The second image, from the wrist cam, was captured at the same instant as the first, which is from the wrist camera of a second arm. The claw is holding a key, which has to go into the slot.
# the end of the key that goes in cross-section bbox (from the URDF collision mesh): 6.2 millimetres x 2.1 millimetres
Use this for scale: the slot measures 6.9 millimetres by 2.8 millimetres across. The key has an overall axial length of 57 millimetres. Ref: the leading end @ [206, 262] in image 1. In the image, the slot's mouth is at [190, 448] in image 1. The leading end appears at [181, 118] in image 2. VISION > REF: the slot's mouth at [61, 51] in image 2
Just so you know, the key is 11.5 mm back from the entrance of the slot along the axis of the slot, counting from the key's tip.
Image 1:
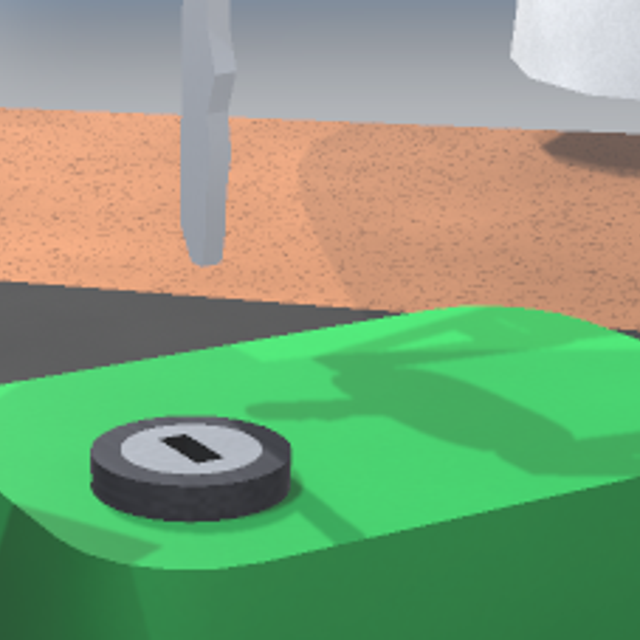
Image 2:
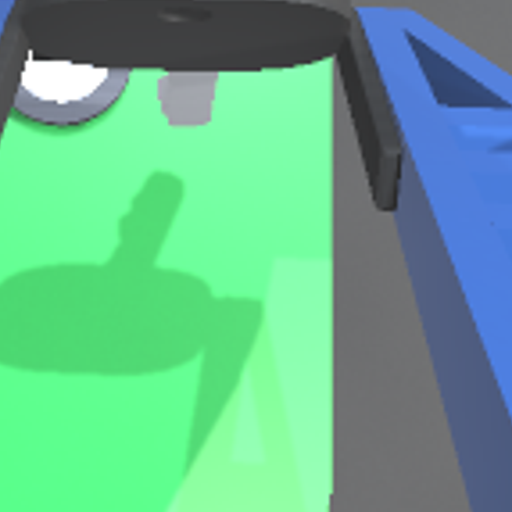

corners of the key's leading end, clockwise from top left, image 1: [191, 261], [211, 257], [221, 263], [201, 267]
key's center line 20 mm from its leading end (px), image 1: [211, 21]
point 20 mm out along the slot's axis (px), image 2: [56, 18]
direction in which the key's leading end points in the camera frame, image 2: [0.03, 0.22, 0.98]
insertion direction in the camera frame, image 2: [-0.02, 0.17, 0.99]
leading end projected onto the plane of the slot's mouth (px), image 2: [174, 130]
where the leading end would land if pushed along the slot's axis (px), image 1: [202, 387]
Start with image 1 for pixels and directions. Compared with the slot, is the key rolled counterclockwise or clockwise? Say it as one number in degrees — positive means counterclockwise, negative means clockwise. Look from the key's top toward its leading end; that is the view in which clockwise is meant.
0
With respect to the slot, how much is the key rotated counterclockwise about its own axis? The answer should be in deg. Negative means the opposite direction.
0
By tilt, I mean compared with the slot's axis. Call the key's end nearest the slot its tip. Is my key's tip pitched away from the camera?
Yes.
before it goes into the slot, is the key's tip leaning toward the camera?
no
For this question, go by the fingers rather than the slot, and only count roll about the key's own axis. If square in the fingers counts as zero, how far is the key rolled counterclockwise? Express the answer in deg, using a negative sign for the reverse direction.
+2
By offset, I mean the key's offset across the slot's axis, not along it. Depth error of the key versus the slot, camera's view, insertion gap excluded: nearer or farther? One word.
farther
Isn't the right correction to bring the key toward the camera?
Yes
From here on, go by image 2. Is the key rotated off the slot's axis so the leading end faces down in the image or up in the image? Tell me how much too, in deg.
down, 3 degrees
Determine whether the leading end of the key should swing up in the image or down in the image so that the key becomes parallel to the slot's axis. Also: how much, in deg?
up, 3 degrees
